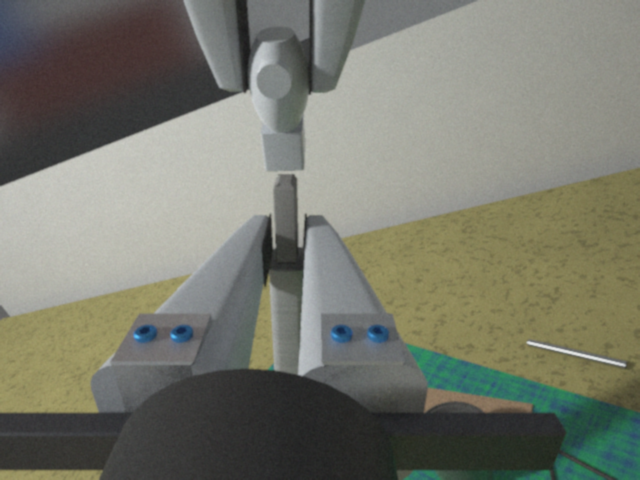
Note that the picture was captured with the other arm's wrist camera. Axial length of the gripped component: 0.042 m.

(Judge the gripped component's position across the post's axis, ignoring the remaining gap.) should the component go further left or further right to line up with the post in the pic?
further left
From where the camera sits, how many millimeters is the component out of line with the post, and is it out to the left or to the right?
1 mm, to the right
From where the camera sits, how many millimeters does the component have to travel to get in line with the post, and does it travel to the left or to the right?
1 mm, to the left
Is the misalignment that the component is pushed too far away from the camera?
No
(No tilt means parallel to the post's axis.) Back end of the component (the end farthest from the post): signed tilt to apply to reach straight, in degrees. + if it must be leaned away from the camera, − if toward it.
14°
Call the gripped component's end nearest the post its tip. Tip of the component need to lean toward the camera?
Yes
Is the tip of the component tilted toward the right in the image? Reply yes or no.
yes
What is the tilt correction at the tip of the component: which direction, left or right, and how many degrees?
Left, 3°
